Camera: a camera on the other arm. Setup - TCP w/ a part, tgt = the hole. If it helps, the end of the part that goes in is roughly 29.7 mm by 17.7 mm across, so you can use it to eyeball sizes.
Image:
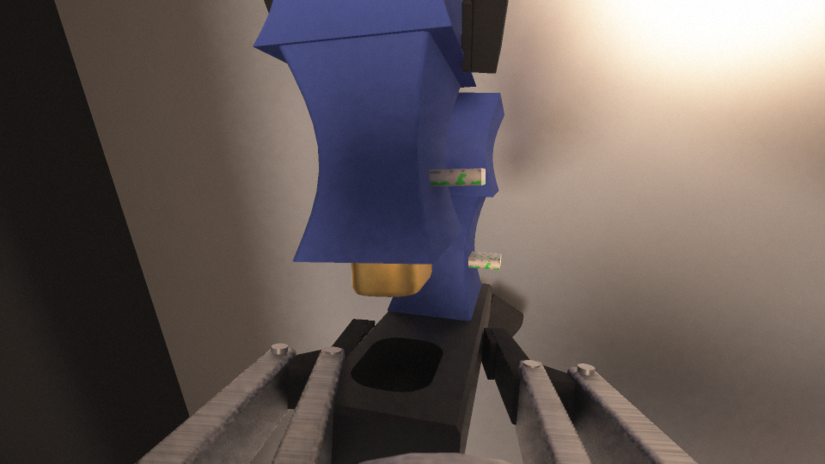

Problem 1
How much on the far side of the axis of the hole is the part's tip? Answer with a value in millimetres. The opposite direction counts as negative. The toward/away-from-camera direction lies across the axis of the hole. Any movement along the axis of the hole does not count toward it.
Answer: 0.6

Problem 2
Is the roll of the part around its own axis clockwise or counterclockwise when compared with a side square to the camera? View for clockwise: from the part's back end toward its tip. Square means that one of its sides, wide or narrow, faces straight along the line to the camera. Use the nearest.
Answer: Clockwise

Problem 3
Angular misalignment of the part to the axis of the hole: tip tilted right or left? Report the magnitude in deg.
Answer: 4° right

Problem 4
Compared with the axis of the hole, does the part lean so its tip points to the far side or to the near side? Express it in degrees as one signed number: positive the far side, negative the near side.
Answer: -1

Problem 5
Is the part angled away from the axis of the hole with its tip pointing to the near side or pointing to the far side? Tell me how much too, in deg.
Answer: 1° to the near side

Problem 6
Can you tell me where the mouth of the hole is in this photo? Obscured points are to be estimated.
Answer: (399, 361)

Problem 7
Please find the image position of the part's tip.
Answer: (394, 282)

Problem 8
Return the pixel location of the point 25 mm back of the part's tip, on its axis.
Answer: (391, 191)

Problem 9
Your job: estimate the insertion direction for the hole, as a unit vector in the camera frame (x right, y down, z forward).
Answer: [-0.05, 0.99, 0.14]

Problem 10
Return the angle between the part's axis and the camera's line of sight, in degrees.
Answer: 76

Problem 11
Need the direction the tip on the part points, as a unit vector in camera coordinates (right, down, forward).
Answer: [0.03, 0.99, 0.12]

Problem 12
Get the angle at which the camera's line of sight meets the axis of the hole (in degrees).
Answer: 65

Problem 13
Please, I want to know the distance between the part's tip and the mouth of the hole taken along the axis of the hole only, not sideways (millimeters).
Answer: 22.4

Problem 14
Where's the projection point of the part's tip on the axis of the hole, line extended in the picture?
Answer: (403, 283)

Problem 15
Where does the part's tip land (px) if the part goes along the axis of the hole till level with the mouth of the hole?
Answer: (391, 359)

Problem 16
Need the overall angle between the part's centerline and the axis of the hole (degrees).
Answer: 4
